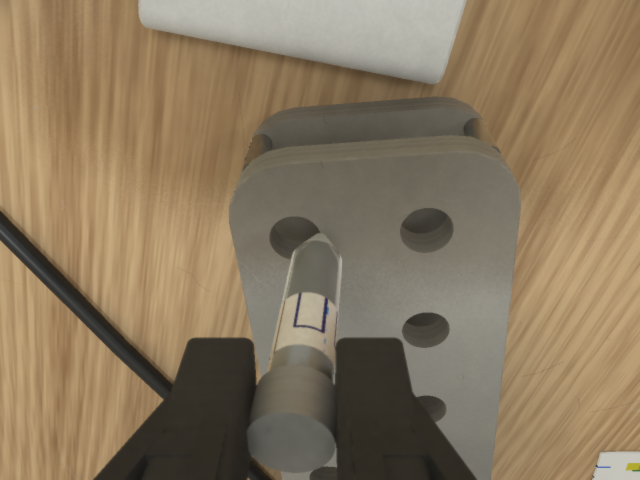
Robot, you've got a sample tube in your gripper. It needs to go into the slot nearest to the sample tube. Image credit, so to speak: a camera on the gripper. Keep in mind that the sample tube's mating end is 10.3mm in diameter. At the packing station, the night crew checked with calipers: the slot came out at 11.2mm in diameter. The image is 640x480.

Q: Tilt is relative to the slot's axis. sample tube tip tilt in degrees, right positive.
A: 3
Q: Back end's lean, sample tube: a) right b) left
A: b
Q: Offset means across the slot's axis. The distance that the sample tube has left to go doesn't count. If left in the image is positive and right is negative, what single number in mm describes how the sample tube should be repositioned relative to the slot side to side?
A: +5.3 mm
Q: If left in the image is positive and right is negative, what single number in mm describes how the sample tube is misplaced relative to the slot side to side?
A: -5.3 mm
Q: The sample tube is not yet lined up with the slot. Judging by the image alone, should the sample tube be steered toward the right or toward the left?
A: Toward the left
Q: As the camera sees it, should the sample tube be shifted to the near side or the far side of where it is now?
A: the far side
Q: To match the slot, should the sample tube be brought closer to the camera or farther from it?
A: Farther
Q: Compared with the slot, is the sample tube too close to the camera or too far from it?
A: Too close
